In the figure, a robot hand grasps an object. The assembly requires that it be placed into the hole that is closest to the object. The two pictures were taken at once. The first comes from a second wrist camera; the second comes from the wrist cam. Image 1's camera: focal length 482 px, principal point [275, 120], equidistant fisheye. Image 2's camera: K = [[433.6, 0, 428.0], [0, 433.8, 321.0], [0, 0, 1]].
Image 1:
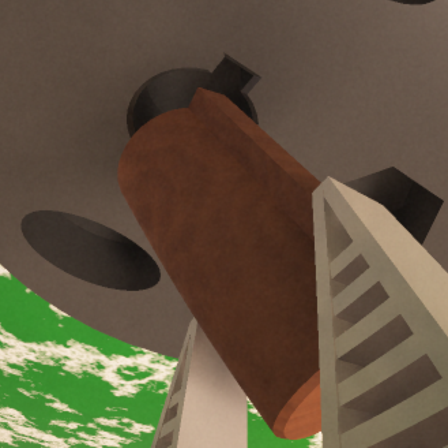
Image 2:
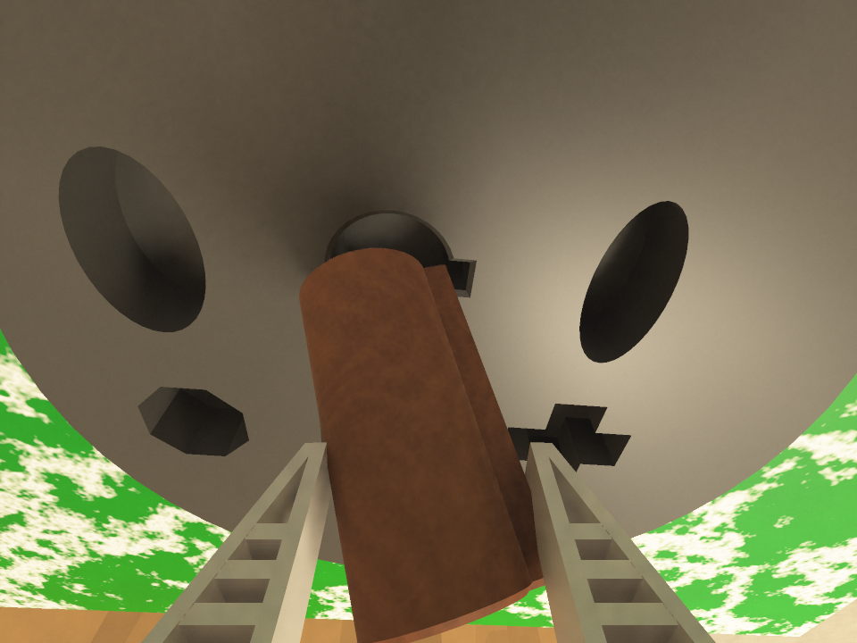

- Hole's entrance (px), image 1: [191, 126]
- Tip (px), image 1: [174, 161]
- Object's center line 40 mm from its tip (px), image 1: [305, 325]
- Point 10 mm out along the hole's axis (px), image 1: [187, 160]
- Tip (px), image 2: [363, 286]
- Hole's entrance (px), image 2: [390, 272]
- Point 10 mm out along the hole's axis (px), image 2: [385, 301]
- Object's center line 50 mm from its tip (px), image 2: [447, 612]
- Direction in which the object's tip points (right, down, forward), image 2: [-0.28, -0.84, 0.47]
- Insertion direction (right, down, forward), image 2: [0.01, -0.59, 0.81]
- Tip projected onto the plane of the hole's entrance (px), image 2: [367, 269]
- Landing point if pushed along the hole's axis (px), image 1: [178, 140]

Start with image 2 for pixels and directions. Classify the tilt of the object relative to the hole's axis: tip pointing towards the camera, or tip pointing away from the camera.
Towards

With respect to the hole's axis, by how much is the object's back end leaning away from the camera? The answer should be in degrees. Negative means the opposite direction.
20.6

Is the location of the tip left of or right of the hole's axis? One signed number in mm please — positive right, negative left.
-4

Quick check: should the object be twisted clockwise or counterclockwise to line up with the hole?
clockwise

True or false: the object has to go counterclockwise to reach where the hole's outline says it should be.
False.

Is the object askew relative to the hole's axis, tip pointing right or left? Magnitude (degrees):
Left, 21.8°

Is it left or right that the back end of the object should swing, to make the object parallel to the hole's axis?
Left

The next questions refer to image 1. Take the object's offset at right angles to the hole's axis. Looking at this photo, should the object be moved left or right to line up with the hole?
It should be moved right.

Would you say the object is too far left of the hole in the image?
Yes

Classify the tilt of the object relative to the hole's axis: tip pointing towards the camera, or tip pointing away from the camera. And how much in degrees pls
Away, 8.3°

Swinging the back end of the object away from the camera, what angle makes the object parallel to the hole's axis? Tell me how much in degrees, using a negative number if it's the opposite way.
8.3

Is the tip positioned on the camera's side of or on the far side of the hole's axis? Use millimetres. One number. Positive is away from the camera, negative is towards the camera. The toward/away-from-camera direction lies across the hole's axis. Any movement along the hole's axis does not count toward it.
4

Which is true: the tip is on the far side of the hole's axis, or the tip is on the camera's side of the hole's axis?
Far side

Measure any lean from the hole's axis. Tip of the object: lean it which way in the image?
Right

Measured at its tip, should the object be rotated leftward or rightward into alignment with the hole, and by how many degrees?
Rightward, 28.5°
